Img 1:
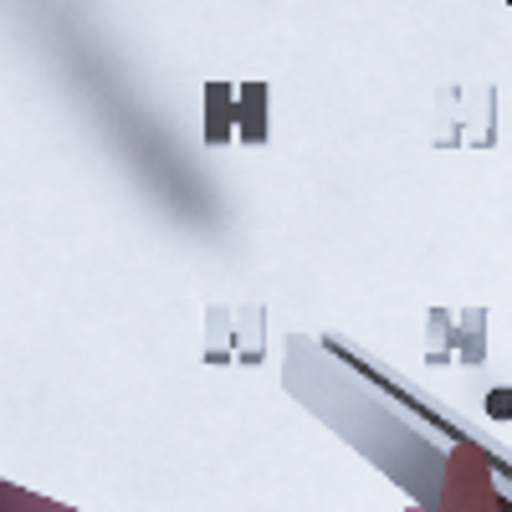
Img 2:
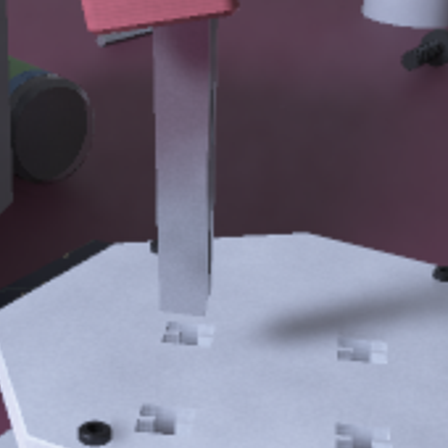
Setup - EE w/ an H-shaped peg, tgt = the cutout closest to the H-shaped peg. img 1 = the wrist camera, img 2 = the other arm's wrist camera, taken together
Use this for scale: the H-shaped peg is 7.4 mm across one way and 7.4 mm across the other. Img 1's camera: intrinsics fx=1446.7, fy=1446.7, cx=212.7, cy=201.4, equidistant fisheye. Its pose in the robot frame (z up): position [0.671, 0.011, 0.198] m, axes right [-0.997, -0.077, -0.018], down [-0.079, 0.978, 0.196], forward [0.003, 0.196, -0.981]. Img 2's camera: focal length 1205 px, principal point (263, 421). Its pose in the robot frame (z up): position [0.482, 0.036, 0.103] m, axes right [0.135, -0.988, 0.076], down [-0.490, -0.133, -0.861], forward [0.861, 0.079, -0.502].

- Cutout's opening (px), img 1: (234, 335)
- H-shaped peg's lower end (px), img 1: (308, 358)
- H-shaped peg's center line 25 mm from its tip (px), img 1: (392, 422)
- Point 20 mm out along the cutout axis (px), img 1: (233, 382)
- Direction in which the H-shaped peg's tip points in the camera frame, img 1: [-0.32, -0.19, 0.93]
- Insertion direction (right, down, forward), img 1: [0.02, -0.20, 0.98]
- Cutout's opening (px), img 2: (189, 333)
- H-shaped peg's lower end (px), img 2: (186, 299)
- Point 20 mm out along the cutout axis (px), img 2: (194, 225)
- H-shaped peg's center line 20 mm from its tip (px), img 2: (186, 203)
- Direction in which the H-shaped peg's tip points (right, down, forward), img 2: [-0.05, 0.65, 0.76]
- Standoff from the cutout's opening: 10.8 mm
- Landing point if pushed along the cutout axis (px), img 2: (183, 358)
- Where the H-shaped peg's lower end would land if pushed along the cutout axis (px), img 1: (305, 334)

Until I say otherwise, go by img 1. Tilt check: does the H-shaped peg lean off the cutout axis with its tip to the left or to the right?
Left

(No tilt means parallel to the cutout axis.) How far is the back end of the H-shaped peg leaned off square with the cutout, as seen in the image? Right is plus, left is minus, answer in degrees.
19°

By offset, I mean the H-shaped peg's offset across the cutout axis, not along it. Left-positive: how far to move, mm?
9.6 mm

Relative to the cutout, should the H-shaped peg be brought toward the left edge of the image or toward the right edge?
It should be brought toward the left edge.

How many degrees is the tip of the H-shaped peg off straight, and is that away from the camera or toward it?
2°, toward the camera

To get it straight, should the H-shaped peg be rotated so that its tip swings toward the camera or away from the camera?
Away from the camera

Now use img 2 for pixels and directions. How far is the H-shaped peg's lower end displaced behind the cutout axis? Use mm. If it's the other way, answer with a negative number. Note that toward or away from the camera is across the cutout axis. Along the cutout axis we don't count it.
-9.6

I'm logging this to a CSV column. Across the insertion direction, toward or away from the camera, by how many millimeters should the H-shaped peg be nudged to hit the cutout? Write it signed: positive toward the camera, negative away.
-9.6
